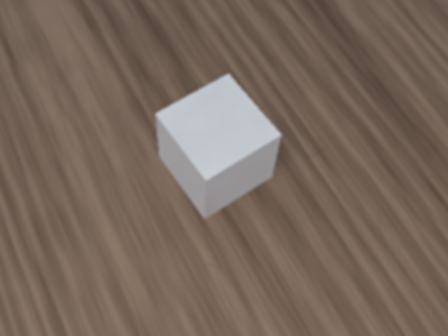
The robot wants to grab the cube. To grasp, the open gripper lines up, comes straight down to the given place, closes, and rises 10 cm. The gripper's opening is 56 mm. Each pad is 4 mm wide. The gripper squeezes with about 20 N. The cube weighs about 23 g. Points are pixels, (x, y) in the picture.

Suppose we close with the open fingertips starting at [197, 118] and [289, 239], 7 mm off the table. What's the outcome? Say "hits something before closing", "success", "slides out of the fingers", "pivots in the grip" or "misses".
success
